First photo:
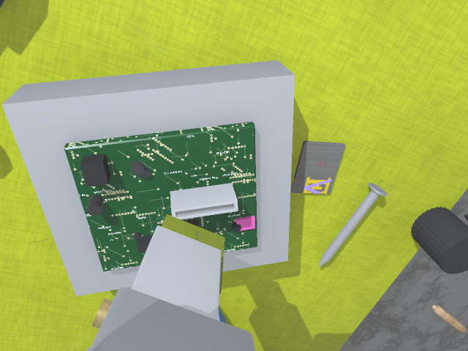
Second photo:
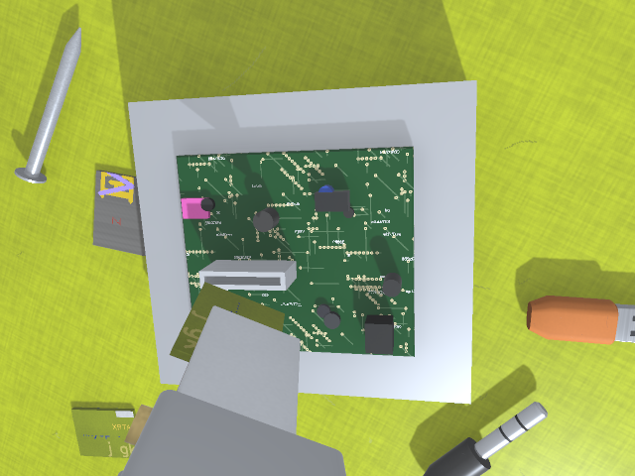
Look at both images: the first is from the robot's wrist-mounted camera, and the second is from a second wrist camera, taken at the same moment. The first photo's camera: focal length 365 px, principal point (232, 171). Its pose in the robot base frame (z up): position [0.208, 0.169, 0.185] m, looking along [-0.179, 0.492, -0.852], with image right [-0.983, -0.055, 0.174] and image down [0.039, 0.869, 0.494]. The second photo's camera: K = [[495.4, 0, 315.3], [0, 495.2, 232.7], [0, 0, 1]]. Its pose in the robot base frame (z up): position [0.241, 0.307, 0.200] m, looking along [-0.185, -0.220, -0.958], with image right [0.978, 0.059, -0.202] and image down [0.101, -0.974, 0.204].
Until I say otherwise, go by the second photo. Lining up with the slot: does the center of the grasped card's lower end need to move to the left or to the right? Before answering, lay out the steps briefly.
Leading end at (244, 300), slot at (241, 280)
Gap along the axis ≈ 12.6 mm
Pushed straight in, it lands at (258, 286)
Its miss has a component of 16.3 px to the right
Scale that way ≈ 3.13 px/mm
Offset = 16.3 / 3.13 = 5.2 mm
So: left
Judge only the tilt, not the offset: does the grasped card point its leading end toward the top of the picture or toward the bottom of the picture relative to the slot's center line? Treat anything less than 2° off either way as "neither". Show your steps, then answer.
Leading end at (244, 300)
10 mm back along its center line: (238, 319)
If it were straight, that would be at (231, 313)
The difference has a component of 5.7 px toward the bottom of the picture
At about 3.61 px/mm, that's 5.7 / 3.61 = 1.6 mm
Its rear end leans asin(1.6 / 10) = 9° that way, so its leading end points toward the top of the picture
So: up
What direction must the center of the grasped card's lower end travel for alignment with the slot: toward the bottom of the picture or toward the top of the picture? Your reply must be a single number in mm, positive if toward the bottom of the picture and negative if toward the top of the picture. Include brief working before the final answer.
Leading end at (244, 300), slot at (241, 280)
Gap along the axis ≈ 12.6 mm
Pushed straight in, it lands at (258, 286)
Its miss has a component of 4.9 px toward the bottom of the picture
Scale that way ≈ 3.13 px/mm
Offset = 4.9 / 3.13 = 1.6 mm
So: -1.6
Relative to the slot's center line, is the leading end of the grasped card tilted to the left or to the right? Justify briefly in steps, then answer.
Leading end at (244, 300)
10 mm back along its center line: (238, 319)
If it were straight, that would be at (231, 313)
The difference has a component of 6.8 px to the right
At about 3.64 px/mm, that's 6.8 / 3.64 = 1.9 mm
Its rear end leans asin(1.9 / 10) = 11° that way, so its leading end points to the left
So: left
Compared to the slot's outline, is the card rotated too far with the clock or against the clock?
with
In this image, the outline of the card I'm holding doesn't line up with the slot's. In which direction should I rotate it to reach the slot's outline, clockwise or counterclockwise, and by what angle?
Counterclockwise, 28°.
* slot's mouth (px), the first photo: (205, 210)
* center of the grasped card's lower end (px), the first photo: (195, 227)
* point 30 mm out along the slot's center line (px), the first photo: (214, 260)
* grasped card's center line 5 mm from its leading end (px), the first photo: (193, 234)
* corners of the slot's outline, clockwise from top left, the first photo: (175, 212), (234, 203), (234, 208), (176, 217)
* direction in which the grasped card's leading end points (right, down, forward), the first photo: [0.01, -0.36, 0.93]
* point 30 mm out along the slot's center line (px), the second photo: (200, 316)
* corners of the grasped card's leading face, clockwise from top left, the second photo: (205, 281), (284, 313), (282, 319), (202, 287)
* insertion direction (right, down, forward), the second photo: [0.20, -0.20, 0.96]
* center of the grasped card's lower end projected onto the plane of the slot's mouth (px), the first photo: (192, 208)
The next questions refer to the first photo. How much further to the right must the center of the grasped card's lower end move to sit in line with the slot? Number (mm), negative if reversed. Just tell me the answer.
5.1
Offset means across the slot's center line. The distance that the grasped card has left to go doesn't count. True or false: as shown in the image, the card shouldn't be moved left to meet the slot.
True
